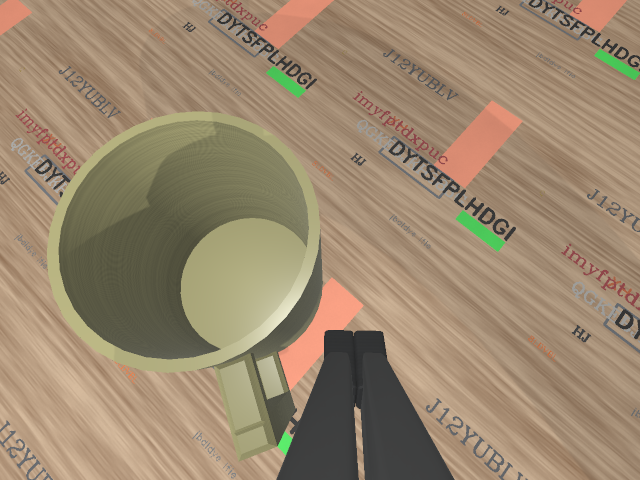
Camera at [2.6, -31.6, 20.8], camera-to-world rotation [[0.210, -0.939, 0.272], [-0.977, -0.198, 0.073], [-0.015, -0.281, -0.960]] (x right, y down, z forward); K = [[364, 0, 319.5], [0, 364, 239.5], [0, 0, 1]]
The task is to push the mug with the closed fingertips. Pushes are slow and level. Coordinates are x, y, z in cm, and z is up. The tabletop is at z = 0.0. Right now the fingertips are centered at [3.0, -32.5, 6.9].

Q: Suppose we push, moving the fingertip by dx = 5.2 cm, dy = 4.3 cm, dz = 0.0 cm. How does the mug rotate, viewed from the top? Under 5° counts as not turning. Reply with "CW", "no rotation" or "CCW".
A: CCW

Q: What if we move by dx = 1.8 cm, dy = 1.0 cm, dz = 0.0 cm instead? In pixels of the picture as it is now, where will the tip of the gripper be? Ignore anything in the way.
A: [337, 289]

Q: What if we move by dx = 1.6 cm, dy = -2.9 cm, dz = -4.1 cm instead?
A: [413, 321]
